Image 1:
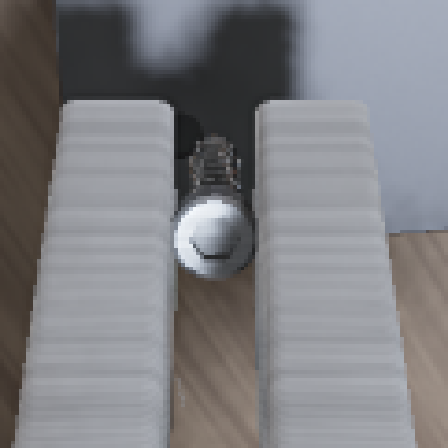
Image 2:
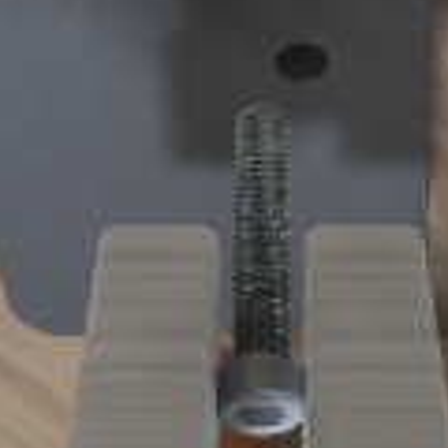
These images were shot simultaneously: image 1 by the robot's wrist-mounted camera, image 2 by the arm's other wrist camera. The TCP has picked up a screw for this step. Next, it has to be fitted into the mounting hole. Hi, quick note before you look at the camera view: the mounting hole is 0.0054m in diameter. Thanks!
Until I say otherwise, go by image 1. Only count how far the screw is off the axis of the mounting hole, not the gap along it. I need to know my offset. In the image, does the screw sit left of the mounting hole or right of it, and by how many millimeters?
Right of it, 3.9 mm
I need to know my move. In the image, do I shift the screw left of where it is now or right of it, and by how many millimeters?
Left of it, 3.9 mm
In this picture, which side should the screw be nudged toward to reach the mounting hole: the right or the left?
It should be nudged toward the left.
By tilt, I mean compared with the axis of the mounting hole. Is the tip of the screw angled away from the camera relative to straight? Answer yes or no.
yes
